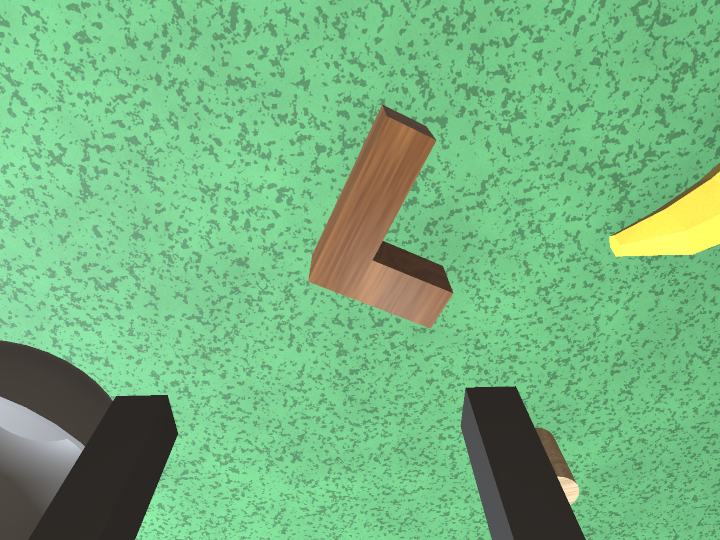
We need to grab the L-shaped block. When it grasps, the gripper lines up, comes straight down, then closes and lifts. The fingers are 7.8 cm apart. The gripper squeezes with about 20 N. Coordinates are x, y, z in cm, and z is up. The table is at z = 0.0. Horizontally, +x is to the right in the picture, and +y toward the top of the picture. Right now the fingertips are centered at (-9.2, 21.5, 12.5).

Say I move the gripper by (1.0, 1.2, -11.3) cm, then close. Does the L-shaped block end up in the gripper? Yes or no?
Yes

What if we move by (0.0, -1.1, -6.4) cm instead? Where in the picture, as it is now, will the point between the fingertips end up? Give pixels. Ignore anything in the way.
(328, 312)

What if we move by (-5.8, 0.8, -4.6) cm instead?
(157, 298)
